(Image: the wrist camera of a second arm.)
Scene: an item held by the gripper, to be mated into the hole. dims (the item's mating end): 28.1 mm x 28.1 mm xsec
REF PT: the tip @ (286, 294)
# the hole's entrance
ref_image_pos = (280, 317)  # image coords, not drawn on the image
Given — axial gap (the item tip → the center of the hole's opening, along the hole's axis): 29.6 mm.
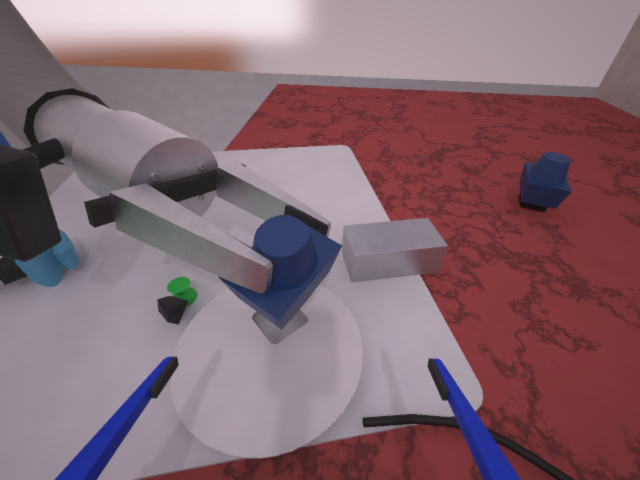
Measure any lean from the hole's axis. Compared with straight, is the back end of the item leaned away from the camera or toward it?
Toward the camera

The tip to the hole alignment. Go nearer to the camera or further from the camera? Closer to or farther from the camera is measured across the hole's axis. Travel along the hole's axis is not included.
further

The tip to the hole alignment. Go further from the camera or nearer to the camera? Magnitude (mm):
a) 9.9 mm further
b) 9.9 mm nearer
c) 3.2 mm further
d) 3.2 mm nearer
c

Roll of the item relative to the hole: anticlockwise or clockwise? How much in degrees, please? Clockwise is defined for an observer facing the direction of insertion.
15° anticlockwise

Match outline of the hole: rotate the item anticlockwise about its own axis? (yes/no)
no

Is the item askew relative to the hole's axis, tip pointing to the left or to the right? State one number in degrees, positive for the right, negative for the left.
-1

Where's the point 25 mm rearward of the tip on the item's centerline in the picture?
(284, 273)

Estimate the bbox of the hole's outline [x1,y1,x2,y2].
[249, 293, 310, 346]

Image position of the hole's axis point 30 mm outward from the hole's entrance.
(276, 291)

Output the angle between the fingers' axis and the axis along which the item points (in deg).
94

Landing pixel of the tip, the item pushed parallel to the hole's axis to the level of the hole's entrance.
(288, 320)
